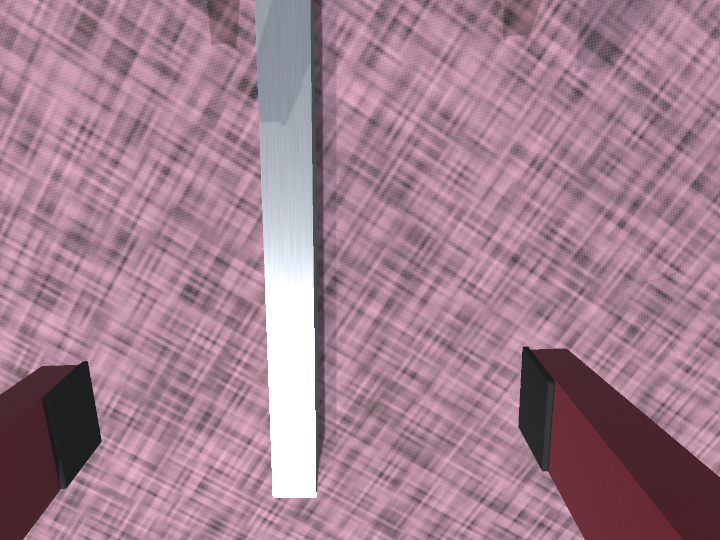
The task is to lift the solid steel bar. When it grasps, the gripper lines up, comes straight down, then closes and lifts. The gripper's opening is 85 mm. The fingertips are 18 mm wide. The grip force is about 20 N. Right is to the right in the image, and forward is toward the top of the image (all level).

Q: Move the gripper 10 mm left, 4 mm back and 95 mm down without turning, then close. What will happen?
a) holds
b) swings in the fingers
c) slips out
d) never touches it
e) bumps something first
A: a

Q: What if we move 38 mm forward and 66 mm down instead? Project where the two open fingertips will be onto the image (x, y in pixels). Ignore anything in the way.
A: (177, 175) and (464, 166)

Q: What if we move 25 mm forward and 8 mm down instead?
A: (98, 270) and (517, 256)

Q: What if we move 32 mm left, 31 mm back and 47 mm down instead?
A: (69, 418) and (359, 408)
